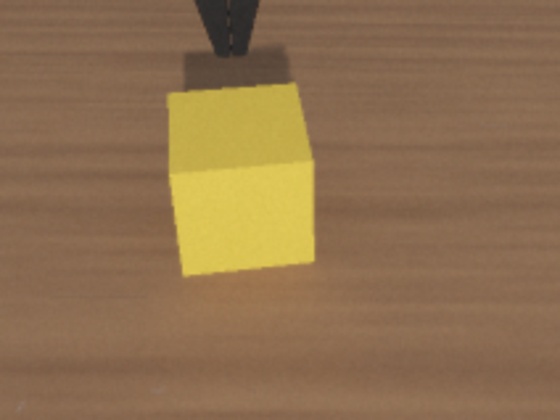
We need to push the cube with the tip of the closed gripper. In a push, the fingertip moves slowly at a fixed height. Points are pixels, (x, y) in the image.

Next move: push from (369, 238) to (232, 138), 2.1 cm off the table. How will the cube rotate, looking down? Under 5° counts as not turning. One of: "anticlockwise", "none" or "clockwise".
anticlockwise
